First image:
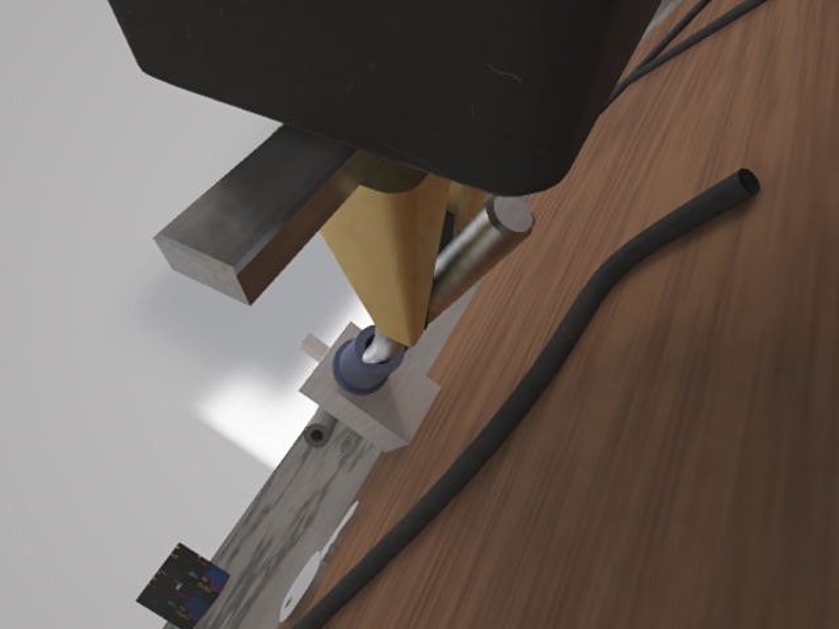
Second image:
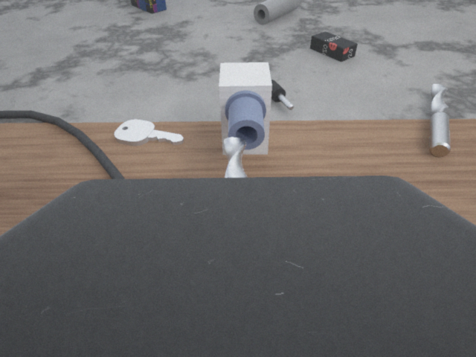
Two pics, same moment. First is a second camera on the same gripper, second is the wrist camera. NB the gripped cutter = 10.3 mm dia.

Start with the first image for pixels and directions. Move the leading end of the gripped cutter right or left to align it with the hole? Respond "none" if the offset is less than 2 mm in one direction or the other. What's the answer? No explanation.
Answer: Right
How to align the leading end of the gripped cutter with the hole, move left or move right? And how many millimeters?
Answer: Right, 4 mm
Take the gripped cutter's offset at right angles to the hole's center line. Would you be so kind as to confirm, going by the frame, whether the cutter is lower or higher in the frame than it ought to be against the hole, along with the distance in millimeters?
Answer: Lower, 4 mm
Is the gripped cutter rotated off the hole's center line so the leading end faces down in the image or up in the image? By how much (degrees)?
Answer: Down, 2°
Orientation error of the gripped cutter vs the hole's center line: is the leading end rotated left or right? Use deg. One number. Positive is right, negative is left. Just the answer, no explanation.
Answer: -1
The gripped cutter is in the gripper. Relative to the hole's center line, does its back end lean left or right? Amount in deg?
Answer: Right, 1°
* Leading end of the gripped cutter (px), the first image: (374, 351)
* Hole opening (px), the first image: (380, 348)
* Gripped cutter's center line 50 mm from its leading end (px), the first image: (443, 282)
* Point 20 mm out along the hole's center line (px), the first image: (401, 328)
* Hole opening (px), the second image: (246, 135)
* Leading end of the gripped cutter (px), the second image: (235, 141)
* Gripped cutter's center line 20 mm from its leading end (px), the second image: (236, 170)
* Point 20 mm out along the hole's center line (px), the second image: (247, 162)
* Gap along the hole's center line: 7 mm
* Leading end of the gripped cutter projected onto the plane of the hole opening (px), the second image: (235, 132)
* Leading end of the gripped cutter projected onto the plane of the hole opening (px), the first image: (367, 358)
